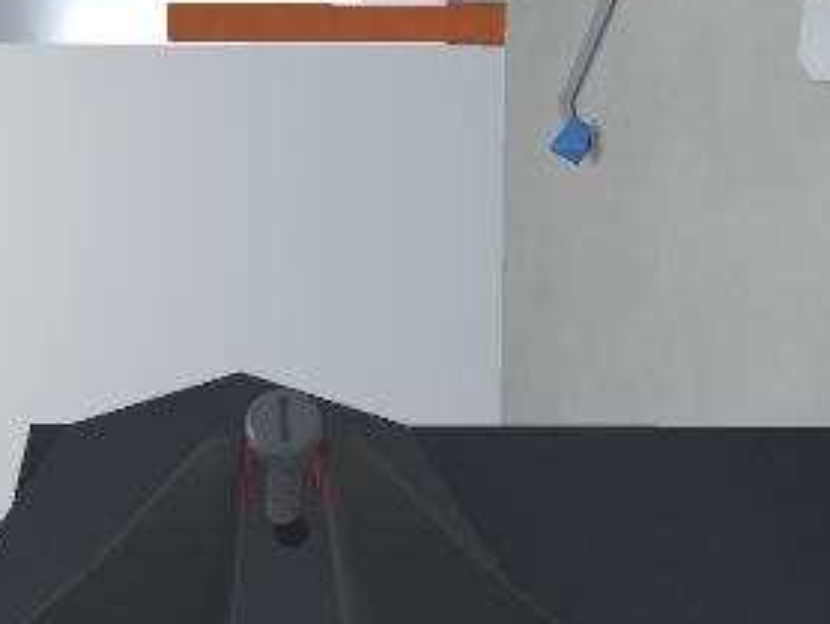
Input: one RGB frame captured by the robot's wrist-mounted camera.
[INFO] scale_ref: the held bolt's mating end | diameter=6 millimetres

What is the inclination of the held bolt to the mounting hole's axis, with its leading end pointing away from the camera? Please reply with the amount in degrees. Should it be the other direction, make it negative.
7
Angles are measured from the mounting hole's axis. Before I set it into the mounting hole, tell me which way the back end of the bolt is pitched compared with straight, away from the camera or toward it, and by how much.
Toward the camera by 7°
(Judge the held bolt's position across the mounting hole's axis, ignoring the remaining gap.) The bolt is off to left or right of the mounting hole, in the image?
Left
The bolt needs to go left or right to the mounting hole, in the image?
Right
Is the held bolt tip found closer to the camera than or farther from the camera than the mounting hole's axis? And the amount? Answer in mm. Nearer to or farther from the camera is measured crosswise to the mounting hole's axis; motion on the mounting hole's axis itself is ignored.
closer, 1.6 mm
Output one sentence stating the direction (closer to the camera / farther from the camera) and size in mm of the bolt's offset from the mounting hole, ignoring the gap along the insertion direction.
The bolt is 1.6 mm closer to the camera.
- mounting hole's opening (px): (291, 530)
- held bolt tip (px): (283, 509)
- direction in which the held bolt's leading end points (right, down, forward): [0.01, 0.59, 0.81]
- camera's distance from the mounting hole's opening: 17.2 cm
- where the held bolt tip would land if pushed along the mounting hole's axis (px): (282, 537)
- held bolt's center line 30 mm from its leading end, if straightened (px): (286, 404)
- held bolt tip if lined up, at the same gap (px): (293, 501)
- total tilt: 7°
